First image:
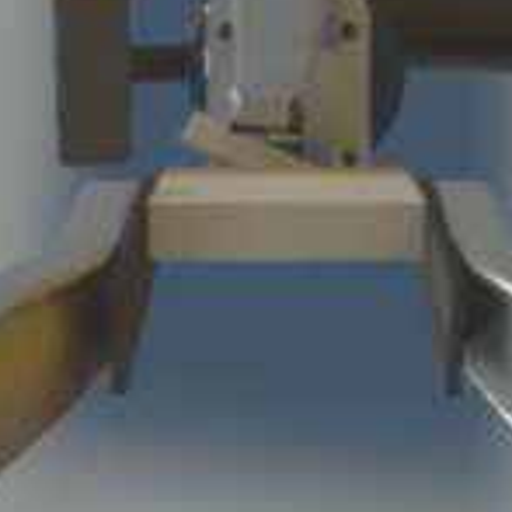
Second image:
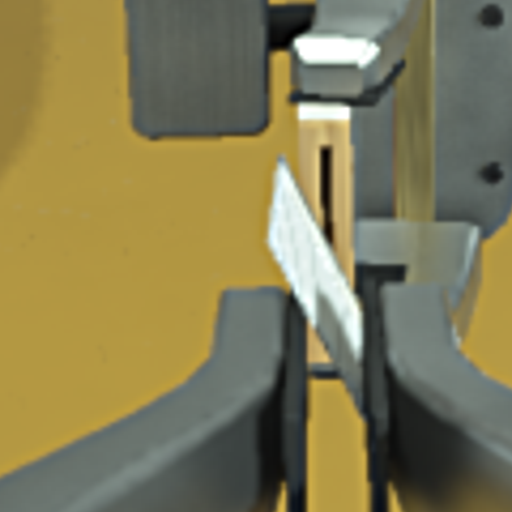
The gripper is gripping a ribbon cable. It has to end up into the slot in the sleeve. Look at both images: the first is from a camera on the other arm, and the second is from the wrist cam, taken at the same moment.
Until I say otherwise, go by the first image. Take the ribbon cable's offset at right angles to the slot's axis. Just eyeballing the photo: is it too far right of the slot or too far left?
It's too far left.
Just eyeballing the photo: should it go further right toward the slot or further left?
It should go further right.
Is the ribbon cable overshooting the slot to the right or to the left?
left
